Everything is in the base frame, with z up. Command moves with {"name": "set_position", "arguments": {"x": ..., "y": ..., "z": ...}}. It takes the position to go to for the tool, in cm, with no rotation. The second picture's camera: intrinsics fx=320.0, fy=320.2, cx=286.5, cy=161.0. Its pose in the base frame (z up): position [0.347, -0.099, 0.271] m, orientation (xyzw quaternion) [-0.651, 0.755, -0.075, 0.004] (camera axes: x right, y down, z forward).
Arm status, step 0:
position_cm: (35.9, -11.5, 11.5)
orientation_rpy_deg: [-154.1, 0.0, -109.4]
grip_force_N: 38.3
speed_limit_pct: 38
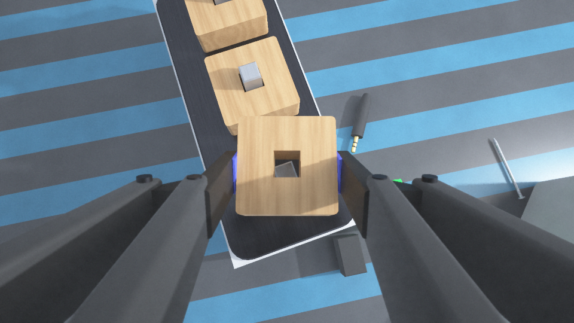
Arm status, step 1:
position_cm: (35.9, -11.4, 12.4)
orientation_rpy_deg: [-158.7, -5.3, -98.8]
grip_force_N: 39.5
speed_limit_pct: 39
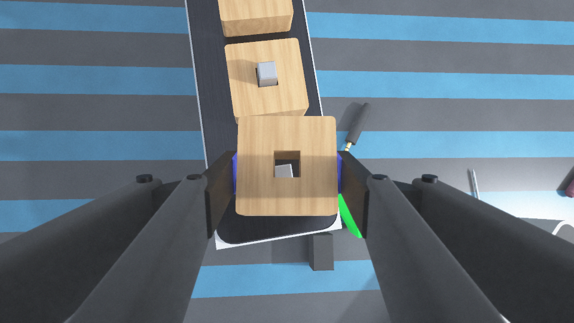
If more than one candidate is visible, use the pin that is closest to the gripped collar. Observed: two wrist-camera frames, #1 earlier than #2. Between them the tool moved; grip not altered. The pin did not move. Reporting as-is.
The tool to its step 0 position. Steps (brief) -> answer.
Now at (35.9, -11.4, 12.4)
Move by (0.0, -0.1, -0.9)
x: 35.9 + 0.0 = 35.9
y: -11.4 - 0.1 = -11.5
z: 12.4 - 0.9 = 11.5
Answer: {"name": "set_position", "arguments": {"x": 35.9, "y": -11.5, "z": 11.5}}

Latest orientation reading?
[-158.7, -5.3, -98.8]
